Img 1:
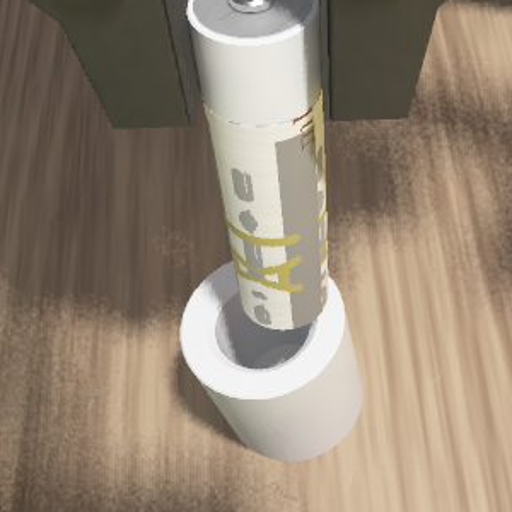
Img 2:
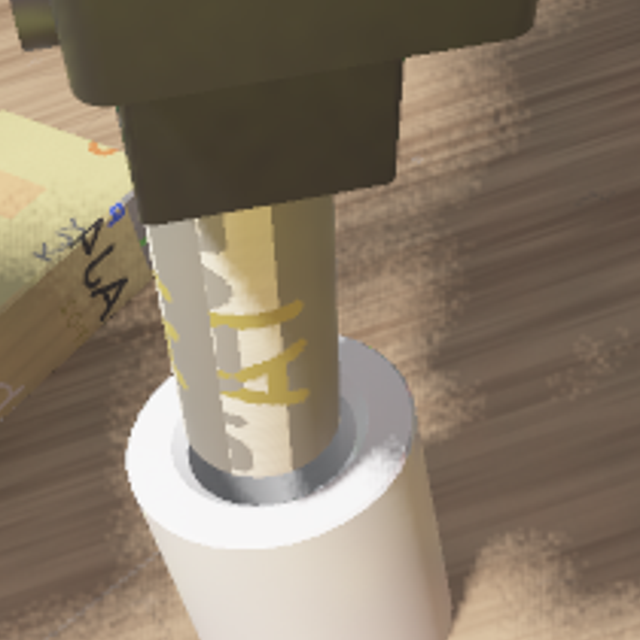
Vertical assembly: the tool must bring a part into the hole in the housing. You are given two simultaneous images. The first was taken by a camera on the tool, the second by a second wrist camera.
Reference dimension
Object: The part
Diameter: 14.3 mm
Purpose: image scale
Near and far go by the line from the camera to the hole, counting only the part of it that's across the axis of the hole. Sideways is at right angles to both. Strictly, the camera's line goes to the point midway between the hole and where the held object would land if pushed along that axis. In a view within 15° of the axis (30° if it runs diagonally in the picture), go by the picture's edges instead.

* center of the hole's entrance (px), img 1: (260, 321)
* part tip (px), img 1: (284, 295)
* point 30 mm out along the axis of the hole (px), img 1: (213, 215)
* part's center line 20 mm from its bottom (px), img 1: (275, 205)
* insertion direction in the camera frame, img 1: [0.14, 0.42, 0.90]
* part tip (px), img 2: (261, 416)
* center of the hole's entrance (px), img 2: (268, 430)
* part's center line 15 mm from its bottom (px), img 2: (249, 301)
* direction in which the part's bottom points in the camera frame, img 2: [0.02, 0.54, 0.84]
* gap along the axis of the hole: 7.6 mm
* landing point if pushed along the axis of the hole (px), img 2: (278, 470)
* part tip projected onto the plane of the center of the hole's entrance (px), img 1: (293, 318)

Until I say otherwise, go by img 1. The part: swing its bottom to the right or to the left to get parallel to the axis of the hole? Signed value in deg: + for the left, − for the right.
-9.0

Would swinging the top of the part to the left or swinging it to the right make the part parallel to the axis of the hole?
left

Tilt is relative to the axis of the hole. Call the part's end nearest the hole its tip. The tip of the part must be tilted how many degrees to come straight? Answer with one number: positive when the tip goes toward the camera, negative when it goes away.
-4.8°

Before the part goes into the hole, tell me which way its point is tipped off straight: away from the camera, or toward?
Toward

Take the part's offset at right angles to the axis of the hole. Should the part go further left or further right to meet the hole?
left

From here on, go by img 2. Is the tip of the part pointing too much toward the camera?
No

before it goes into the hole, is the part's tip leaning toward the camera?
no
